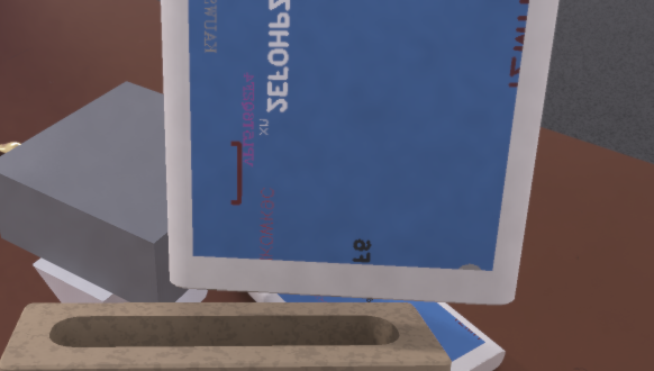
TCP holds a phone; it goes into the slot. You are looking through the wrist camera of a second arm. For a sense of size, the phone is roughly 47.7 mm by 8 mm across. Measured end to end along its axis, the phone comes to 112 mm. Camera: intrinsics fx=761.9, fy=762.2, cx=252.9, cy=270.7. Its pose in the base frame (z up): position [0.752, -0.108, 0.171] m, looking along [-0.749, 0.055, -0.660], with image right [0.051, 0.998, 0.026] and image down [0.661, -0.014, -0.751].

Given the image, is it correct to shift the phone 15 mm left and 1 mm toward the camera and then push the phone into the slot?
No. Twist the phone 11 degrees counterclockwise, as seen from its back end. Then make that move, and slide it straight in.
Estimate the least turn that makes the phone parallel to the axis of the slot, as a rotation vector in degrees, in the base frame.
[-1, 0, 0]
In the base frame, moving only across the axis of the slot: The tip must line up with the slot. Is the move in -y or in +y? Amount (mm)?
15 mm -y
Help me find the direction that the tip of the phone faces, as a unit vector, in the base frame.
[0.34, 0.00, -0.94]
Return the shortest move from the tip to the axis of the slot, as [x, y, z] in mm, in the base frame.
[-0.5, -15.4, 0.3]
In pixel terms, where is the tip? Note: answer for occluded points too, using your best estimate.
(338, 286)
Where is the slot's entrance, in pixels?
(227, 330)
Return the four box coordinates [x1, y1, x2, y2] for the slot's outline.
[52, 315, 399, 347]
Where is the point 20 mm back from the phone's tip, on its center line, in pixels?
(346, 145)
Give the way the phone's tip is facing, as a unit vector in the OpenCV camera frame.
[-0.01, 0.93, 0.37]
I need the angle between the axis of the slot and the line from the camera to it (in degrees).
64
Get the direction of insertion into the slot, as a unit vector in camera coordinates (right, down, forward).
[-0.04, 0.93, 0.37]
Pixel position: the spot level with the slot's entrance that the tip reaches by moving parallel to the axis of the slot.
(334, 332)
